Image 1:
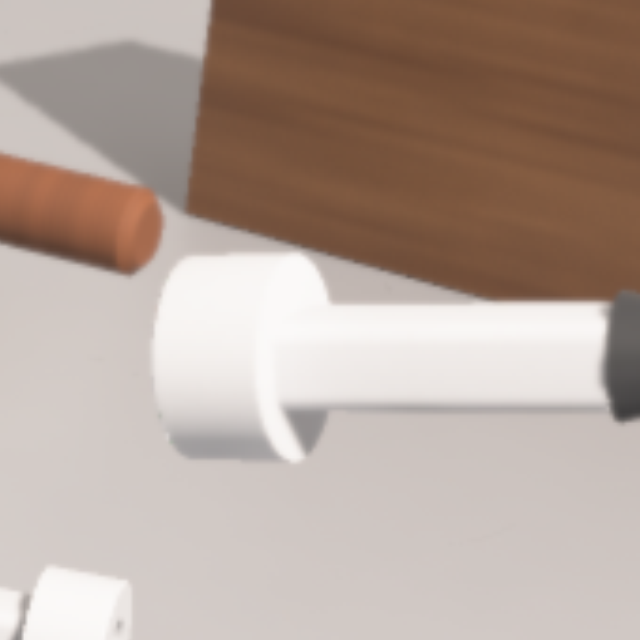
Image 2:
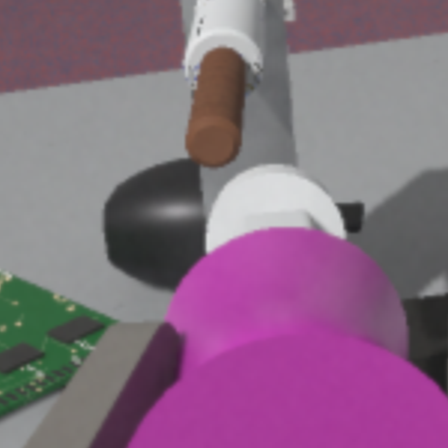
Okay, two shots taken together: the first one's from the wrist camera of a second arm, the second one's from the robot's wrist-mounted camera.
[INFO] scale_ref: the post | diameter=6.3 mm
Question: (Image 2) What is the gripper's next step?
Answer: Swing the held piece's rear end 13.6° farther from the camera, pivoting on its leading end. Move the held piece 7.5 mm left and 9.0 mm closer to the camera. Then slide it straight on.
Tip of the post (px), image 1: (148, 235)
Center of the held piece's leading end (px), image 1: (192, 358)
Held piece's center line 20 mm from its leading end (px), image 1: (450, 357)
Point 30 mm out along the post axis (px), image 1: (546, 333)
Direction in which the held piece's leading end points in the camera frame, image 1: [-0.90, -0.06, 0.43]
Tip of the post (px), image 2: (212, 144)
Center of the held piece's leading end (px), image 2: (274, 228)
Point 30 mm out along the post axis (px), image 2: (197, 255)
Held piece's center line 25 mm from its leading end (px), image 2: (279, 272)
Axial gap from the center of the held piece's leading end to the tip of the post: 1.8 mm
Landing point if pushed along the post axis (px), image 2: (274, 222)
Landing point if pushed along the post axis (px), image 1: (170, 352)
